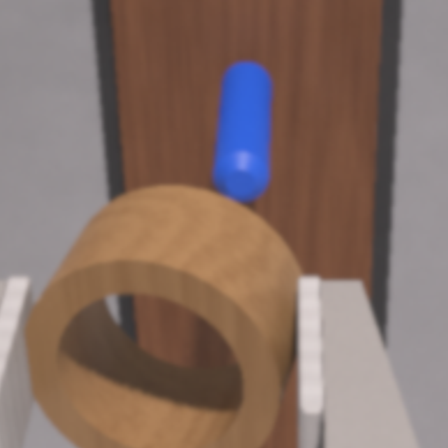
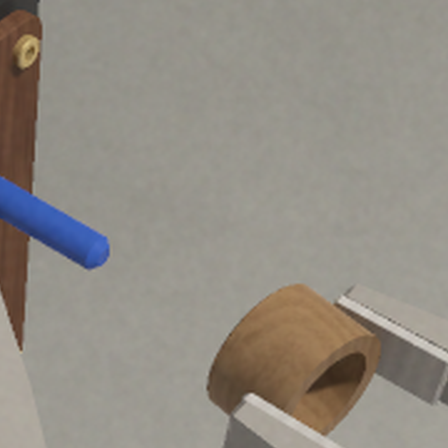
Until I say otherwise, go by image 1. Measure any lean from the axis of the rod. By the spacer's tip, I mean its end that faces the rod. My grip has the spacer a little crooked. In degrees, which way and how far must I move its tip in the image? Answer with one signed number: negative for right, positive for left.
11°
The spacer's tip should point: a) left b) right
a
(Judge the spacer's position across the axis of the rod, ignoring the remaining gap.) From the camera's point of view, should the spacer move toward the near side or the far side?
Toward the far side.
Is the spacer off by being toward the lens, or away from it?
Toward the lens, 4.7 mm.
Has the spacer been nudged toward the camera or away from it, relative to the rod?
Toward it
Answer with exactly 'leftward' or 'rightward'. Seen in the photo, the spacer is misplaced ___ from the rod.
leftward
